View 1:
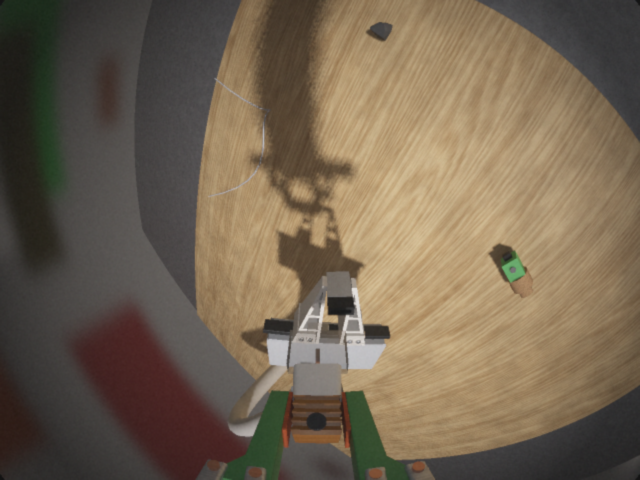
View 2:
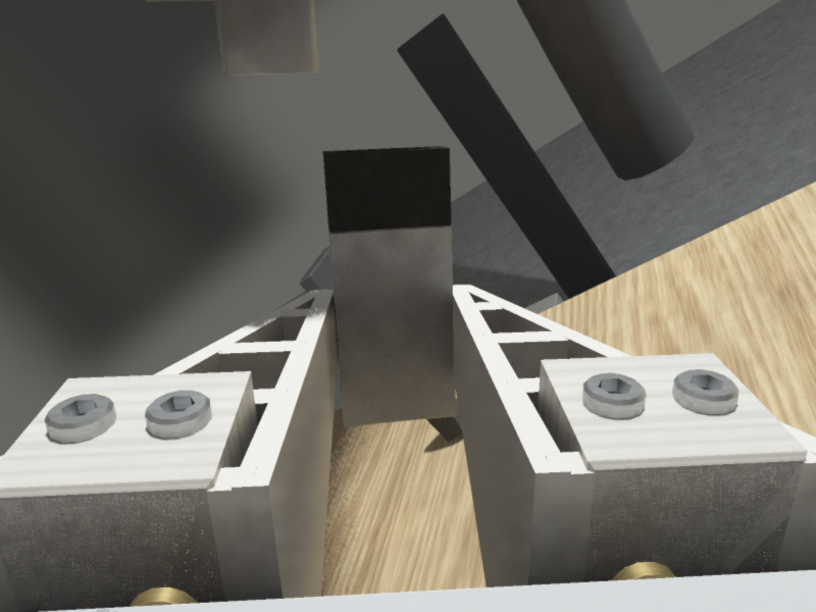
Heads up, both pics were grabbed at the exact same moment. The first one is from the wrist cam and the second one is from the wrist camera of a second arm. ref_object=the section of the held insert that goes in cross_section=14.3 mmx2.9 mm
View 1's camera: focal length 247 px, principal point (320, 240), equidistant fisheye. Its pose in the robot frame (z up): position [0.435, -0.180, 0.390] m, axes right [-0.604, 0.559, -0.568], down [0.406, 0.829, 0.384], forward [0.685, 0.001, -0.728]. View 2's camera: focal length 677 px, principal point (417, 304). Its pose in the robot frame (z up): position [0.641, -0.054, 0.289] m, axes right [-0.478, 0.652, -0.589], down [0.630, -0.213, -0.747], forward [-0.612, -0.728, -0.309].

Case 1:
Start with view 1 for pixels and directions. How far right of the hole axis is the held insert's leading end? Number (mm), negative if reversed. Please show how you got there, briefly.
Tip at (318, 323), hole at (341, 311)
Gap along the axis ≈ 11.7 mm
Pushed straight in, it lands at (318, 311)
Its miss has a component of 22.9 px left
Scale that way ≈ 1.41 px/mm
Offset = 22.9 / 1.41 = 16.2 mm
=> -16.2

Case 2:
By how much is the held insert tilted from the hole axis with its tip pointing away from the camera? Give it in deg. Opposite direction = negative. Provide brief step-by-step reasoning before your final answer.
If it were straight, the held insert would be seen about 47° from end-on
It's seen about 48° from end-on
Its back end leans 48 - 47 = 1° away from the camera, so its tip points toward the camera
=> -1

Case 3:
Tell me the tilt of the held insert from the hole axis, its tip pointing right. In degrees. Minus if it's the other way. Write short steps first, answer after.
Tip at (318, 323)
50 mm back along its center line: (317, 389)
If it were straight, that would be at (317, 388)
The difference has a component of 0.4 px left
At about 1.86 px/mm, that's 0.4 / 1.86 = 0.2 mm
Its back end leans asin(0.2 / 50) = 0° that way
=> 0

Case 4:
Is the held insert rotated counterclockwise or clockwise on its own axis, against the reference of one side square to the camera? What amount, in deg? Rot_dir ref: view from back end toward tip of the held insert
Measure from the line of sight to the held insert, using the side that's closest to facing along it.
counterclockwise, 1°
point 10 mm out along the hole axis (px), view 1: (342, 321)
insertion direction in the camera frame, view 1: [0.00, -0.46, 0.89]
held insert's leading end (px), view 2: (272, 73)
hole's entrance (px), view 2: (384, 149)
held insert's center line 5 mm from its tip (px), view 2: (268, 37)
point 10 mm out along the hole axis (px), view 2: (381, 82)
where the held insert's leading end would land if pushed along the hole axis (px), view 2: (279, 154)
